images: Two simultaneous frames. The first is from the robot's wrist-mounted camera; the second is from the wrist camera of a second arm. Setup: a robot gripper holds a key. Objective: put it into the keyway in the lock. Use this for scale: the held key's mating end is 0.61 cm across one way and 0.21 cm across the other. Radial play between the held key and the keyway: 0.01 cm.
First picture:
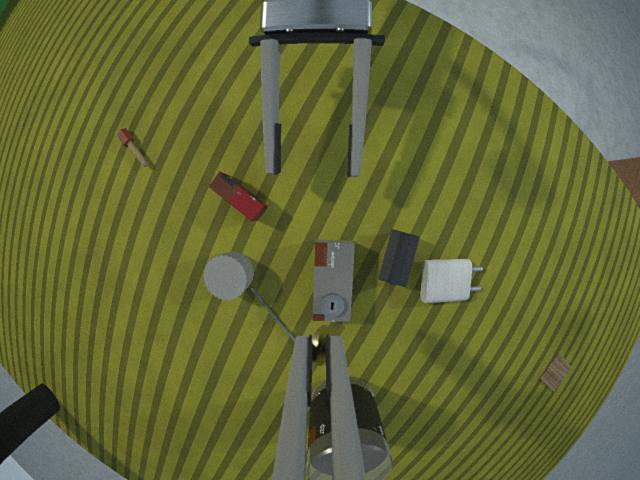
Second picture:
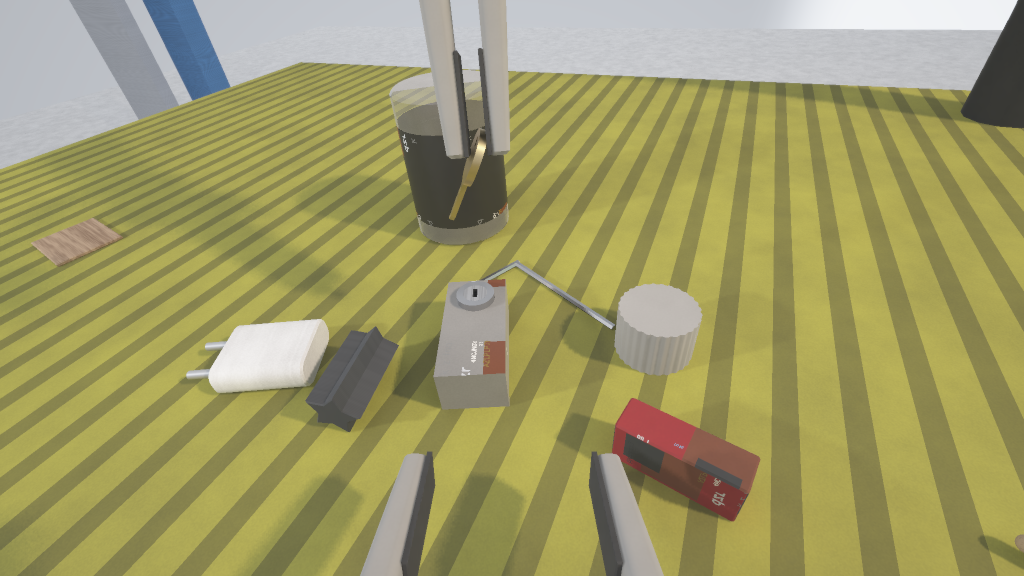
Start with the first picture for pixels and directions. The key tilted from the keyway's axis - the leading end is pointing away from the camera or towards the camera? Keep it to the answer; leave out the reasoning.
away

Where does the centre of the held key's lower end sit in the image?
(343, 327)

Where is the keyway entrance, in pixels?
(332, 306)

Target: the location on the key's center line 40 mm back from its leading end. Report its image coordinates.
(315, 352)

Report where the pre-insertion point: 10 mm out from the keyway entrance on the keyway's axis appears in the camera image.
(332, 310)

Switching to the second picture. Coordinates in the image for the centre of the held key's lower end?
(451, 218)

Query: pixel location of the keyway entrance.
(475, 292)

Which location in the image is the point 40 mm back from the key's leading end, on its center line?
(482, 136)

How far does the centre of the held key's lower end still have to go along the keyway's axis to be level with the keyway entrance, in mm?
43.4 mm

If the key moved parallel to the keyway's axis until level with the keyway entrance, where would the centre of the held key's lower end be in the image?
(464, 293)

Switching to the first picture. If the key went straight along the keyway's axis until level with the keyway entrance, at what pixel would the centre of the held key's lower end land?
(338, 305)
